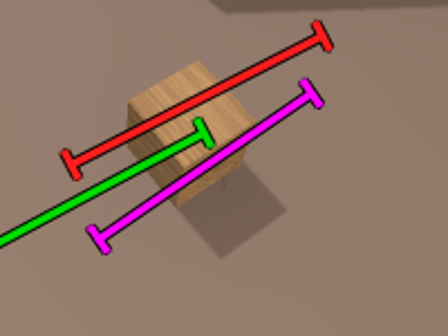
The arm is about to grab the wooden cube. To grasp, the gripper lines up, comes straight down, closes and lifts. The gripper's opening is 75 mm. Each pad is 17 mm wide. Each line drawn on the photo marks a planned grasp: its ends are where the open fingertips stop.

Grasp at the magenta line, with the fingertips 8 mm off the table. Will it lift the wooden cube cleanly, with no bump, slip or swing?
Yes
